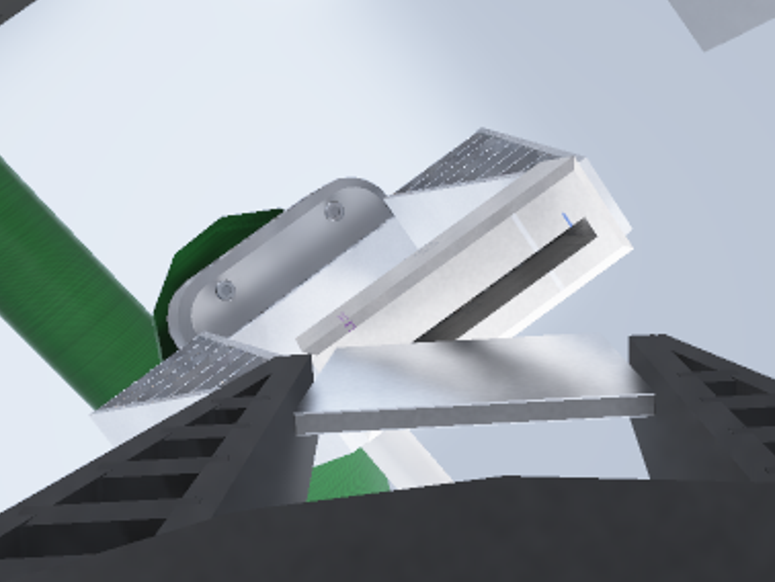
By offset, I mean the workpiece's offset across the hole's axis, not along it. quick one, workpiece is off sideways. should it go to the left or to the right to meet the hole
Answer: to the right
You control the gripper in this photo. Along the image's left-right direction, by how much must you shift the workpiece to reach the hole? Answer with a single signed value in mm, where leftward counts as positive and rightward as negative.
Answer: -4.4 mm
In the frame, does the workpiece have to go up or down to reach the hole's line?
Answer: It has to go up in the frame.
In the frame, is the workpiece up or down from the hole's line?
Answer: It's down from the line in the frame.
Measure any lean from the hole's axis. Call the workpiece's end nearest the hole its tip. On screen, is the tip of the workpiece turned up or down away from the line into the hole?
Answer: up
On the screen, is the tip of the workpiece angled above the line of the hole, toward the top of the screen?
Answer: Yes
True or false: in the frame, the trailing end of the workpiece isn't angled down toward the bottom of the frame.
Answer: False
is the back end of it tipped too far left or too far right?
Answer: left
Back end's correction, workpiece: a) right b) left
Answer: a
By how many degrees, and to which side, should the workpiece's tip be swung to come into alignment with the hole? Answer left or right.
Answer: 11 degrees, left
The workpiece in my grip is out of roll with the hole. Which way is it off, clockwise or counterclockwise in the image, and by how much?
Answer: Clockwise, by 31°.
